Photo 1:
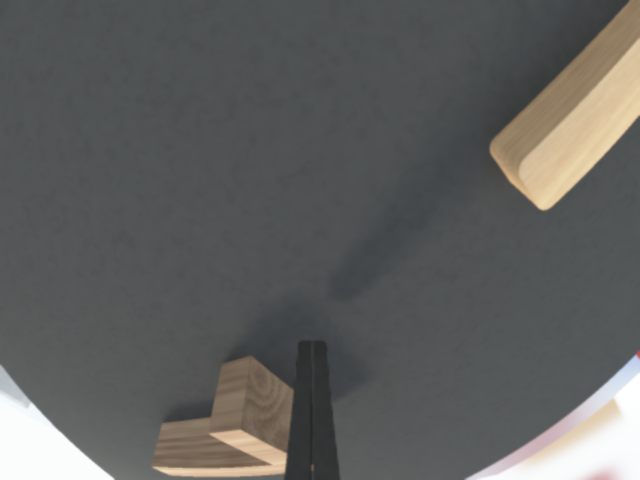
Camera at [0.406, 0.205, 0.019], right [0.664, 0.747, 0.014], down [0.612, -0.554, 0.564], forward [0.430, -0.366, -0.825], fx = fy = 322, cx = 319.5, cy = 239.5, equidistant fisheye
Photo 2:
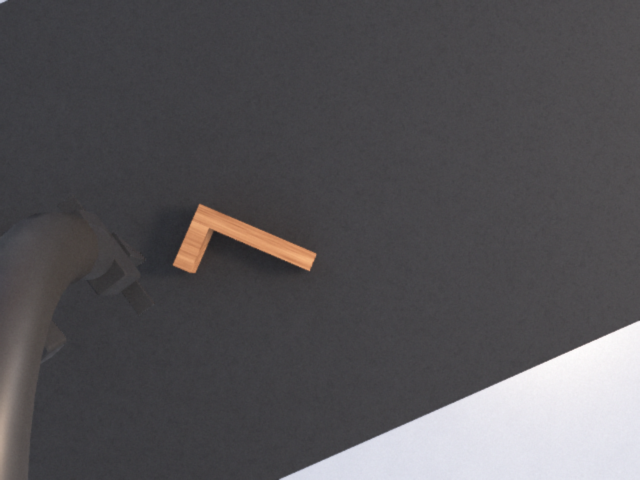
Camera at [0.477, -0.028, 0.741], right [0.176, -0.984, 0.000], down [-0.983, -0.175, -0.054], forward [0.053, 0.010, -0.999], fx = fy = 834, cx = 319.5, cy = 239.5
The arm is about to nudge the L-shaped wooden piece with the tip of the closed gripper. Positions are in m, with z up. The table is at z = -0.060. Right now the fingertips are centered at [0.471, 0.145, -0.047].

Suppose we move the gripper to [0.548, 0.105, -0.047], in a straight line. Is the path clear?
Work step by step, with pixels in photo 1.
Path of the gripper's tip: [312, 347] to [352, 433]
Height above the table: 0.013 m to 0.013 m
Nothing is in the way.
Answer: Yes
